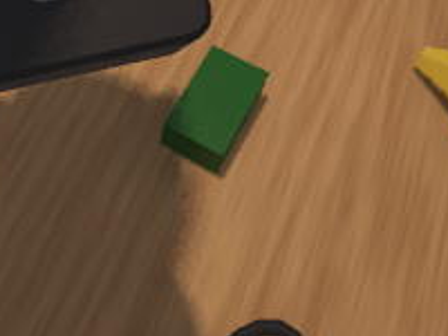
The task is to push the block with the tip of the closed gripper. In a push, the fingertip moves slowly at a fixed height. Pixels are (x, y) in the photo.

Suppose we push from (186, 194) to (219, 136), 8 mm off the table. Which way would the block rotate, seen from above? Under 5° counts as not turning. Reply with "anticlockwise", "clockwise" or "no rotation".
anticlockwise
